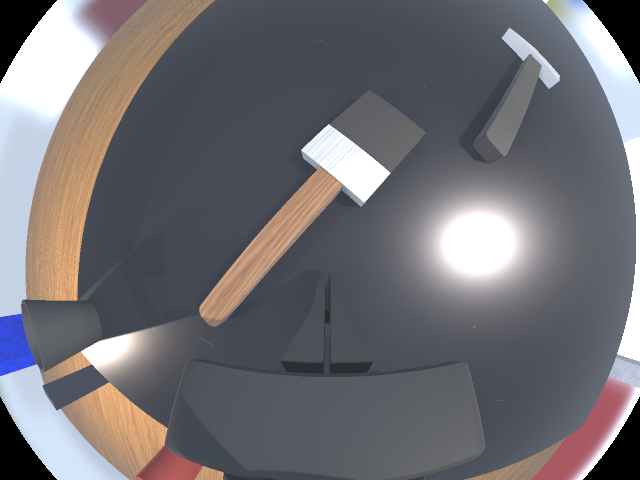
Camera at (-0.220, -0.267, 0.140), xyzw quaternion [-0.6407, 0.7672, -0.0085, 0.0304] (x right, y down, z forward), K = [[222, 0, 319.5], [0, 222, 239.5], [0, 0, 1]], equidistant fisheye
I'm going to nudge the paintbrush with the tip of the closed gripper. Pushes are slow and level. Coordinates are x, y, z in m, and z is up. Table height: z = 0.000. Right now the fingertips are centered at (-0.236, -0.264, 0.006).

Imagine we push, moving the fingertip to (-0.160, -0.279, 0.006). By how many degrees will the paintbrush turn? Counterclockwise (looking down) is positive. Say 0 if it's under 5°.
0
